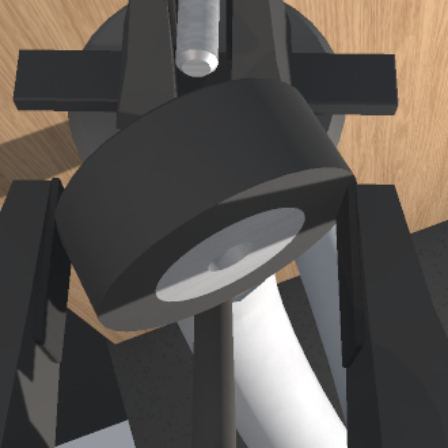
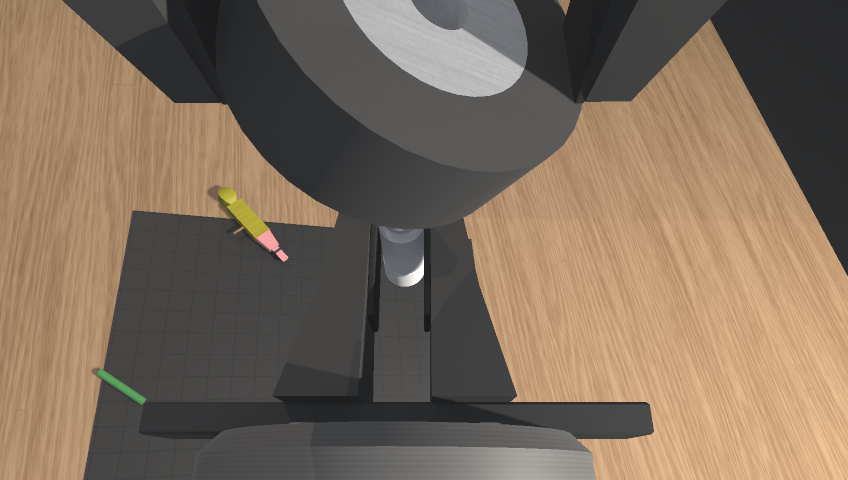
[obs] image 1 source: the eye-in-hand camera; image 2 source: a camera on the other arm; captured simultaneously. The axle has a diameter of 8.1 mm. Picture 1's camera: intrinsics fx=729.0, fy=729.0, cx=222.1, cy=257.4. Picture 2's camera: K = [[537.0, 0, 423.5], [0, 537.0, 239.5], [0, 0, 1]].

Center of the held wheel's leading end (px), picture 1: [183, 171]
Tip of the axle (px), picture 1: [196, 68]
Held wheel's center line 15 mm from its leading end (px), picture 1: [222, 240]
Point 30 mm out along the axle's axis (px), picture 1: [191, 210]
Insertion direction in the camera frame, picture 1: [0.02, -0.93, 0.37]
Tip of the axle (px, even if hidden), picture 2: [396, 166]
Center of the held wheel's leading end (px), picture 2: [379, 85]
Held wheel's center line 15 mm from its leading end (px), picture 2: [426, 19]
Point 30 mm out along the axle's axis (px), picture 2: [387, 49]
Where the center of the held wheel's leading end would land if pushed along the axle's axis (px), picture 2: [388, 165]
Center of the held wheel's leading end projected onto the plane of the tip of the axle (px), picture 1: [187, 67]
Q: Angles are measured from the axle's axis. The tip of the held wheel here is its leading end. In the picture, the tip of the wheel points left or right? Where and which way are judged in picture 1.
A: left
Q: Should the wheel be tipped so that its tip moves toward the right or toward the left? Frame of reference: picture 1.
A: Its tip should move toward the right.
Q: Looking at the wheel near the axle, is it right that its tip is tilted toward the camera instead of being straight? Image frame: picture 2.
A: No
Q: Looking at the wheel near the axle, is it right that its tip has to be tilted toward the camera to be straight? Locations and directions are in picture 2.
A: Yes
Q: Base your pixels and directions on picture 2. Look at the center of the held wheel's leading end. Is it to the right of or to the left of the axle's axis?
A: Left
